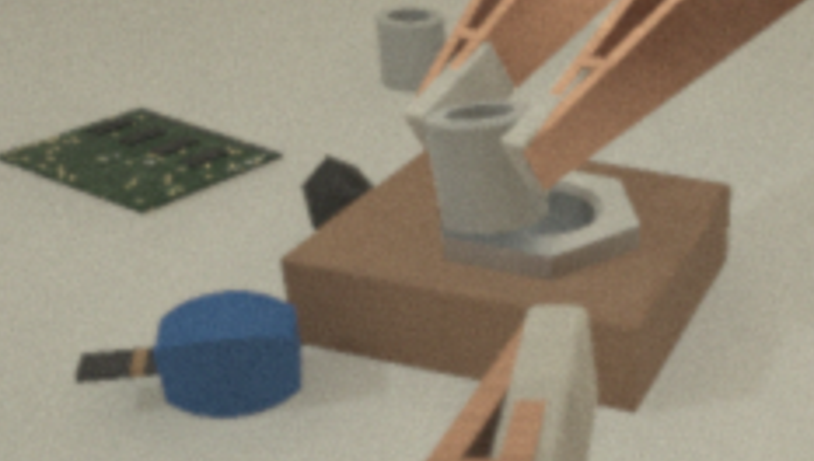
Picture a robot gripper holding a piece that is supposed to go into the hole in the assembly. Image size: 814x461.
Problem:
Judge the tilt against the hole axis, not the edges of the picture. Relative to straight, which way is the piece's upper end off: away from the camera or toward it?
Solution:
Its upper end is off away from the camera.

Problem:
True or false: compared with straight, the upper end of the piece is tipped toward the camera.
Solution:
False

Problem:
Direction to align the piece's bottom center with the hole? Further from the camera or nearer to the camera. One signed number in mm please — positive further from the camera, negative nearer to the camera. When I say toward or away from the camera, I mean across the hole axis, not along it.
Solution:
10.3

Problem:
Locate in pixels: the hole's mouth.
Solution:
[536, 206]

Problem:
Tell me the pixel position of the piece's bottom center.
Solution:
[496, 216]

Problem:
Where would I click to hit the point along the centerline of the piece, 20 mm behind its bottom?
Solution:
[482, 133]

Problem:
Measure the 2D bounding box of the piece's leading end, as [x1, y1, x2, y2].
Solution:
[442, 200, 548, 234]

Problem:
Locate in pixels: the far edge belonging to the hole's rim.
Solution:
[534, 182]

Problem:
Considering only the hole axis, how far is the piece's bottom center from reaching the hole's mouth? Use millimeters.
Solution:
2.3 mm

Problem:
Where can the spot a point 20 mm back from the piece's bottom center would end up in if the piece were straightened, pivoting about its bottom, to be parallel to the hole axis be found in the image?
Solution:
[491, 136]

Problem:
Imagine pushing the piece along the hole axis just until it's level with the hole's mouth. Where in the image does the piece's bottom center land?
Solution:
[496, 225]
